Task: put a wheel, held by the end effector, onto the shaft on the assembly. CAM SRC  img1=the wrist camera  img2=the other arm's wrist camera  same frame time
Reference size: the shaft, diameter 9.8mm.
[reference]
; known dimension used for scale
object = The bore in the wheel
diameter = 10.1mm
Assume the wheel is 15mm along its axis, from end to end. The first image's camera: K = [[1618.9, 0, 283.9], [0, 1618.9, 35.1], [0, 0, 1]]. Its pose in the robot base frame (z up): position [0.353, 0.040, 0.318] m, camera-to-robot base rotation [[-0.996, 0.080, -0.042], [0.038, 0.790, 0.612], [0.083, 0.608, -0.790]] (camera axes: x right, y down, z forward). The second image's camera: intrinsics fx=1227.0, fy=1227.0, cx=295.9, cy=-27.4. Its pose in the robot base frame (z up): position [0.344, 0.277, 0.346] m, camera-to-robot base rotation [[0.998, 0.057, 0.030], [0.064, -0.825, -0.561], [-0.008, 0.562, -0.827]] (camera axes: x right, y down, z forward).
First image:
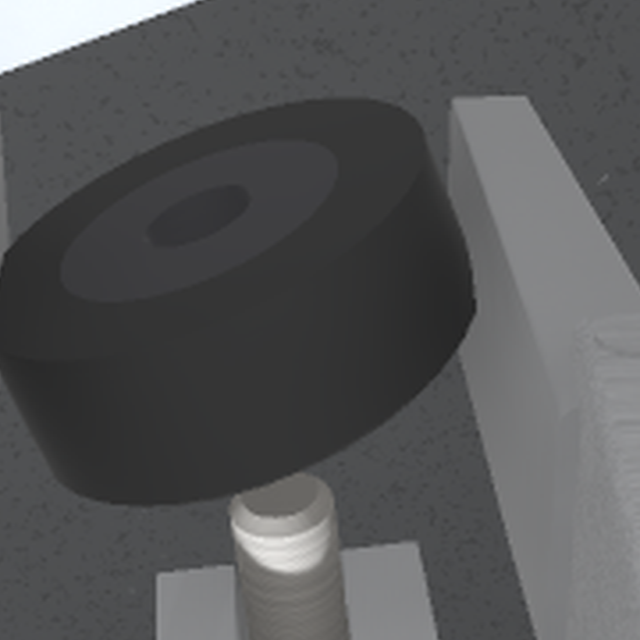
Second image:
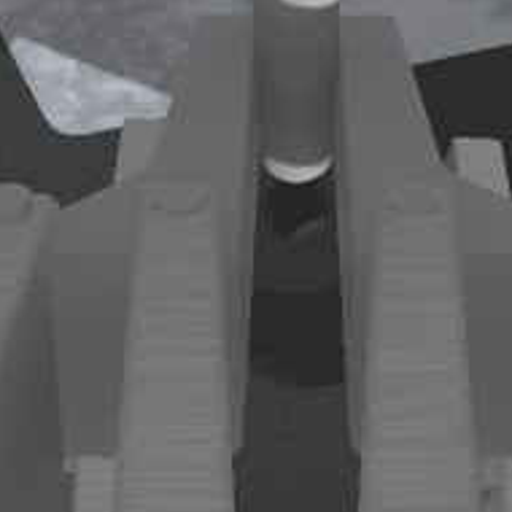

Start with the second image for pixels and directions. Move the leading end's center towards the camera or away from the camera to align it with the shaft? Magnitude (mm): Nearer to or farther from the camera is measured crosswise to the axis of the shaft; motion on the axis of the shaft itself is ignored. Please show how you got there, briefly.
The second image: leading end at (296, 206), shaft at (296, 153)
The first image: leading end at (260, 356), shaft at (279, 493)
Let g be the gap along the axis, d the offset away from the second image's camera, and s the offset to the right in the second image
s ≈ 0.0 mm
In the second image it looks 7.5 mm out along the axis: 0.5 g - 0.86 d = 7.5
In the first image it looks 11.9 mm out along the axis: 0.81 g + 0.59 d + 0.03 s = 11.9
Solving: g = 14.8 mm, d = -0.1 mm
=> 0.1 mm away

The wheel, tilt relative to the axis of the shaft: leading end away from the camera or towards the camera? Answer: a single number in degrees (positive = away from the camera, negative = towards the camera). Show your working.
Leading end at (296, 206)
10 mm back along its center line: (312, 235)
If it were straight, that would be at (296, 239)
The difference has a component of 2.5 px away from the camera
At about 6.16 px/mm, that's 2.5 / 6.16 = 0.4 mm
Its back end leans asin(0.4 / 10) = 2° that way, so its leading end points towards the camera
=> -2

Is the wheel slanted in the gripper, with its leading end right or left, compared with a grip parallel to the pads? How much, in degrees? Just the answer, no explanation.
20° left

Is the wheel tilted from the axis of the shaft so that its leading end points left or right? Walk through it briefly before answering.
Leading end at (296, 206)
10 mm back along its center line: (312, 235)
If it were straight, that would be at (296, 239)
The difference has a component of 16.3 px right
At about 6.73 px/mm, that's 16.3 / 6.73 = 2.4 mm
Its back end leans asin(2.4 / 10) = 14° that way, so its leading end points left
=> left
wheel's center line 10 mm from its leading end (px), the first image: (218, 262)
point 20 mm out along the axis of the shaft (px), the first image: (252, 306)
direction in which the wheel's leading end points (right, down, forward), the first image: [0.36, 0.88, 0.30]
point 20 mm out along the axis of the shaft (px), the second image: (296, 223)
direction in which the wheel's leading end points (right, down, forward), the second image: [-0.24, -0.57, -0.78]
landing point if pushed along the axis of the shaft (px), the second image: (296, 154)
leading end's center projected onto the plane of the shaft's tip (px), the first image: (279, 493)
